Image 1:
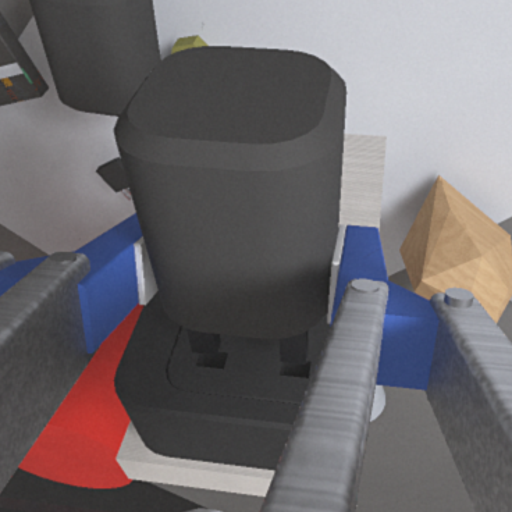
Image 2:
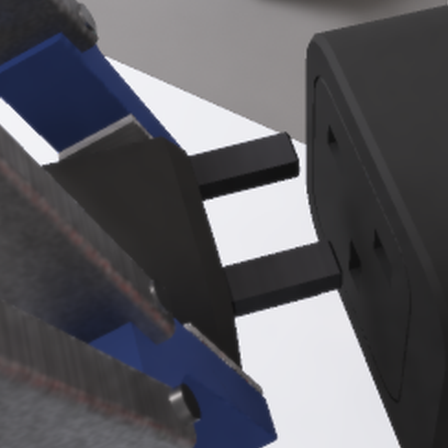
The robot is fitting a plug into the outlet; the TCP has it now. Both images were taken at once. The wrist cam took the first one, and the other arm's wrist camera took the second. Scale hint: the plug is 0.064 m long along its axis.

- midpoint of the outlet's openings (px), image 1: (260, 334)
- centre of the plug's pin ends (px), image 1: (257, 323)
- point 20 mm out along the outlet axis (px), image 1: (253, 284)
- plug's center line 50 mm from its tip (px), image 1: (241, 156)
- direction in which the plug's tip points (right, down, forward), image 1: [0.00, 0.68, 0.74]
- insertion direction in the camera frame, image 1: [0.02, 0.65, 0.76]
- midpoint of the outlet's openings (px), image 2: (356, 238)
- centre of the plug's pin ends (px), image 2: (317, 243)
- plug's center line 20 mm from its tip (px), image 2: (193, 275)
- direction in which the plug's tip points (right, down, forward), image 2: [0.96, -0.24, 0.16]
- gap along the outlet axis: 6.5 mm
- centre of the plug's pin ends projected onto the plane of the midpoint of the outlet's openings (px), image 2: (356, 233)
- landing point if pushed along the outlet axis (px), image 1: (259, 338)
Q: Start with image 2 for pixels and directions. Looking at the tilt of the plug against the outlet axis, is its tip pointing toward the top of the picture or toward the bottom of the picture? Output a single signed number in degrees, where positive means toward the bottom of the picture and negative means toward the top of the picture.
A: 0
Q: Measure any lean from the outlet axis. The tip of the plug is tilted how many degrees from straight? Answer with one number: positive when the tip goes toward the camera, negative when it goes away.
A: +2°
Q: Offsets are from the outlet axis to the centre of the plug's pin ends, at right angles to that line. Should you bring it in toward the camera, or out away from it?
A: Out away from it
